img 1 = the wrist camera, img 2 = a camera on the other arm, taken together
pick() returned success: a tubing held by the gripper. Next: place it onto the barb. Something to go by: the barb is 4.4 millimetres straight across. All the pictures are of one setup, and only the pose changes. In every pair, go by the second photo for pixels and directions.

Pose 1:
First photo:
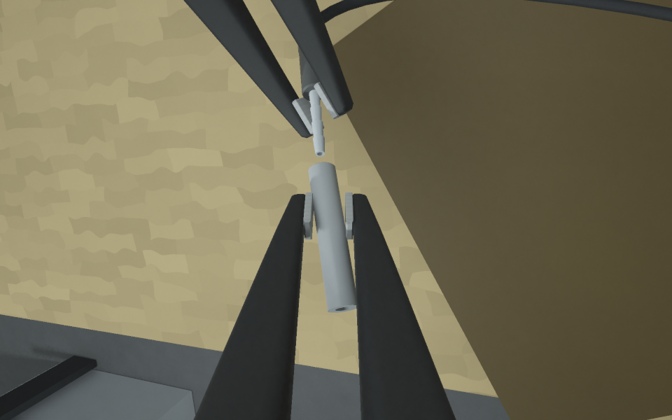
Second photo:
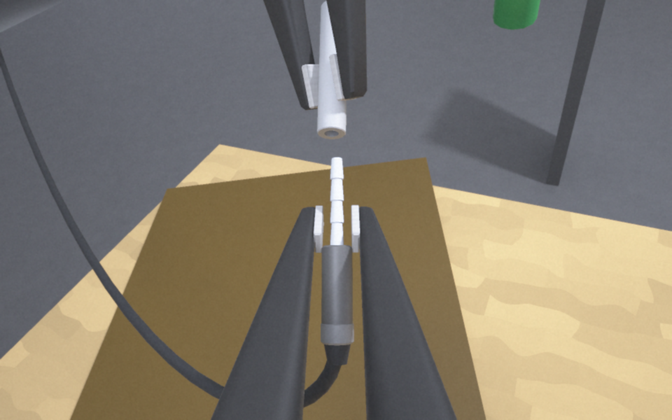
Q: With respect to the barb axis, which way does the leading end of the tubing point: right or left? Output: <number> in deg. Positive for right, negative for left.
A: -1
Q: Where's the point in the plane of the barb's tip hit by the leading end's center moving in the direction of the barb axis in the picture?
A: (331, 157)

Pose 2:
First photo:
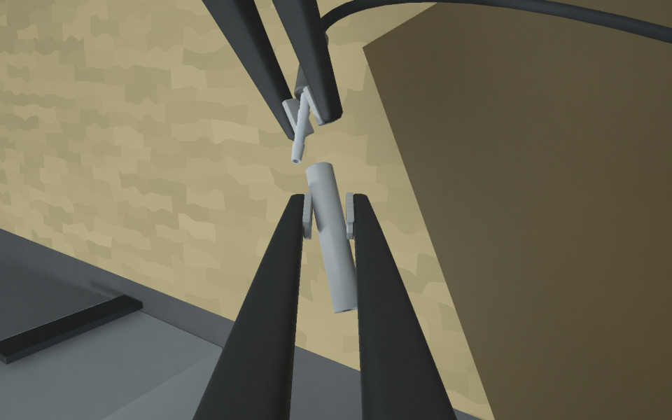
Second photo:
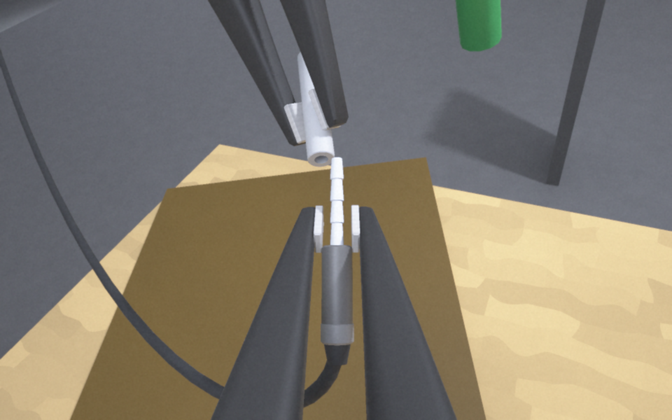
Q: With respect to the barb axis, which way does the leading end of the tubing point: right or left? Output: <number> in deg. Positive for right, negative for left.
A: 6
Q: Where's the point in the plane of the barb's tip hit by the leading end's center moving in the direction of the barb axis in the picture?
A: (321, 164)

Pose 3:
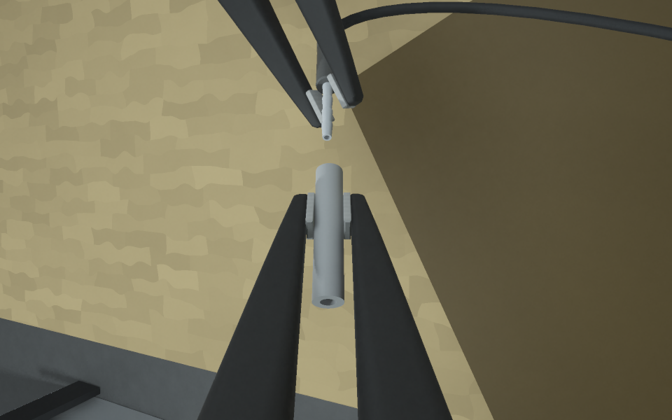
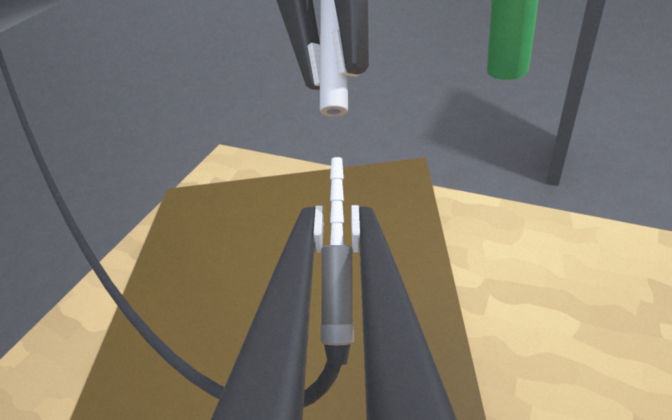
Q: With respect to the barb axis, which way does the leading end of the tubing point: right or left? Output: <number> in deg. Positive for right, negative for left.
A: 0
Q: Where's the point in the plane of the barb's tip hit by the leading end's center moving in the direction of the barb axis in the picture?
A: (333, 159)
